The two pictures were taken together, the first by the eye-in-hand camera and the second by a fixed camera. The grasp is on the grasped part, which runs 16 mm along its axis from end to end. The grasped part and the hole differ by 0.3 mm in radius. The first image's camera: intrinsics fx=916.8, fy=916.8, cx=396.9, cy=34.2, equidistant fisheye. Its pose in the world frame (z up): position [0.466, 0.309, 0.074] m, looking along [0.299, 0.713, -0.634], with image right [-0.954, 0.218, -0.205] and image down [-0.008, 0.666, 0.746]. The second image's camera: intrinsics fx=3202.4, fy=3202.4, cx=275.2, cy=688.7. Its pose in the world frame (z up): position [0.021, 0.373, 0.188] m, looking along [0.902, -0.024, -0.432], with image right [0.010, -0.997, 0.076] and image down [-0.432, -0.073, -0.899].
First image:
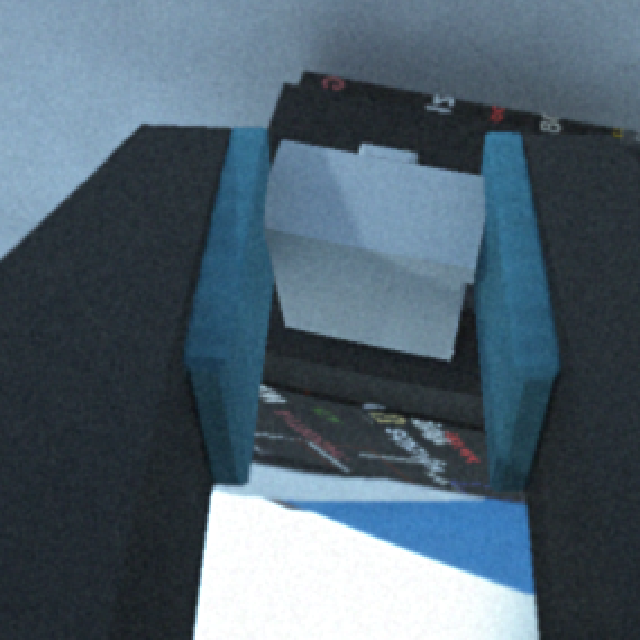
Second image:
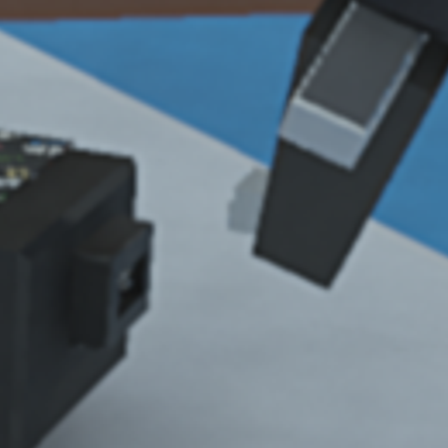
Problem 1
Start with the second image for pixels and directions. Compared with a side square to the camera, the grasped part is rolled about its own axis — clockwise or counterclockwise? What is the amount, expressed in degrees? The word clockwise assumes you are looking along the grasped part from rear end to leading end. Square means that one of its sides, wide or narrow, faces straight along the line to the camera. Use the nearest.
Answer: 17° counterclockwise
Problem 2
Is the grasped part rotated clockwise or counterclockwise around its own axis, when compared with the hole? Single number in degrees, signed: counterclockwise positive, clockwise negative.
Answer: -1
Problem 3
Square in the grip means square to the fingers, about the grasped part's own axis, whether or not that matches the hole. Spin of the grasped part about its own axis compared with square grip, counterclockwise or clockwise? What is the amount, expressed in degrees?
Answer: 12° clockwise
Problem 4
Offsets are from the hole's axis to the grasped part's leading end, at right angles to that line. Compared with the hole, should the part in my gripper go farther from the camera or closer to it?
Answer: It should go farther from the camera.
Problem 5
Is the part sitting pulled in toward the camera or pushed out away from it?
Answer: Pulled in toward the camera, 2.1 mm.
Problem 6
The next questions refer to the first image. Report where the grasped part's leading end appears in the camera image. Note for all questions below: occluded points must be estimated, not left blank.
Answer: (376, 309)
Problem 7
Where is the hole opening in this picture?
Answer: (436, 235)
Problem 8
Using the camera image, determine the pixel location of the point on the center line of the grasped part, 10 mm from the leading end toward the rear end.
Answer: (374, 246)
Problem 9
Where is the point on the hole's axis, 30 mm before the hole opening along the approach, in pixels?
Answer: (463, 48)
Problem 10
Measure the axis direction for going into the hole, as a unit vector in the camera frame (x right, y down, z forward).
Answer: [-0.03, 0.64, 0.77]
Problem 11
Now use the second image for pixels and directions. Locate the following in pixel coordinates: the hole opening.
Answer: (132, 285)
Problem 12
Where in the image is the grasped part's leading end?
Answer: (238, 197)
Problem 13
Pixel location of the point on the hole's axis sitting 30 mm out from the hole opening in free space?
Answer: (321, 316)
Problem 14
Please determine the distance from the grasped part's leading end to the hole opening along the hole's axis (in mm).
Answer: 15.0
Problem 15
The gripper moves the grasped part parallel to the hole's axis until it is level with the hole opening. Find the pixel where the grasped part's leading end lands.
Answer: (143, 183)
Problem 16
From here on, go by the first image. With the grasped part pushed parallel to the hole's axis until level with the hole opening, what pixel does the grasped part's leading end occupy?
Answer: (374, 370)
